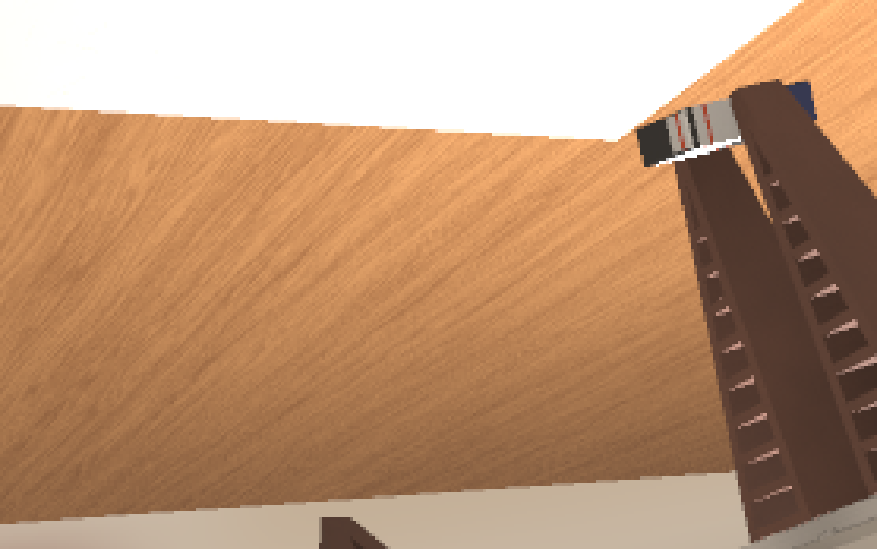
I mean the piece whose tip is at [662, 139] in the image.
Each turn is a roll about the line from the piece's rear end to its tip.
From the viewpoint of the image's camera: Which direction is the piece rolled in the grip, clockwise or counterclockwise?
clockwise

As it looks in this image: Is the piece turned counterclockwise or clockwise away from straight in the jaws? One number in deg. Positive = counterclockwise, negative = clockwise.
-15

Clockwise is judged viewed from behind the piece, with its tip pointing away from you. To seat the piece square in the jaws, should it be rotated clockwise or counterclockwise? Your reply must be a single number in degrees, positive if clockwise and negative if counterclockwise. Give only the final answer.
15

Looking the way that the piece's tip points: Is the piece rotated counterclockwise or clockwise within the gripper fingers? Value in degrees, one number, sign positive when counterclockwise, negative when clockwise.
15
